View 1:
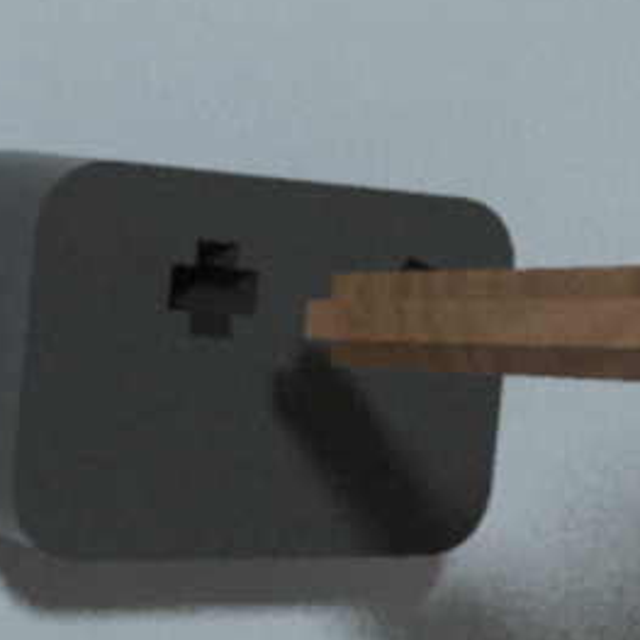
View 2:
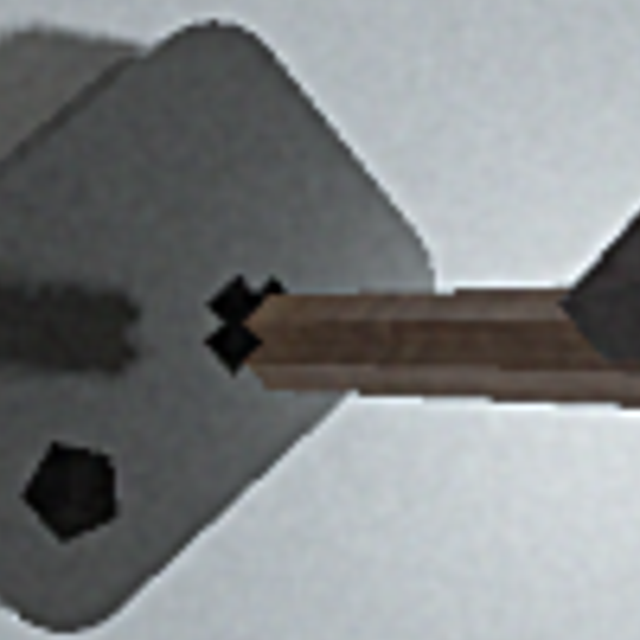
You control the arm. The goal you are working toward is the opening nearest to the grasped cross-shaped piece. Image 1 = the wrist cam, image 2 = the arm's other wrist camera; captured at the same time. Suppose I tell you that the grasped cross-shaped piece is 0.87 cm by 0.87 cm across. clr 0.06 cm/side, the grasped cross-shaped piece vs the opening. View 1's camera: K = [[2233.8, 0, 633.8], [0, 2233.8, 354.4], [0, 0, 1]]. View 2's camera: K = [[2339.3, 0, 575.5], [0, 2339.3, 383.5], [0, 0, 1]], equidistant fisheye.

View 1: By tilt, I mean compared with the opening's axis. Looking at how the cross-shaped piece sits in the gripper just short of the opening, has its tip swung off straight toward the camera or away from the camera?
Its tip has swung 7° away from the camera.
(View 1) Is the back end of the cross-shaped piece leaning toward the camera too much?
Yes
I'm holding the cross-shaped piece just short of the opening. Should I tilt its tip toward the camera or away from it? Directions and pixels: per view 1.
Toward the camera.
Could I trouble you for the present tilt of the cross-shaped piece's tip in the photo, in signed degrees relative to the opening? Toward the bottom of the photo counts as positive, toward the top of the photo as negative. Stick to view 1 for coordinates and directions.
+4°
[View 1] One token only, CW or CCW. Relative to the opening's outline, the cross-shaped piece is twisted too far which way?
CCW
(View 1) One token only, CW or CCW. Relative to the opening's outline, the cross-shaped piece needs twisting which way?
CW
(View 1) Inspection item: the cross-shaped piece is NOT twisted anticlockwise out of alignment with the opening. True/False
False
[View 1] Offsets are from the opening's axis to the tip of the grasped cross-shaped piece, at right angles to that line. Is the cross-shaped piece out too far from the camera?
Yes
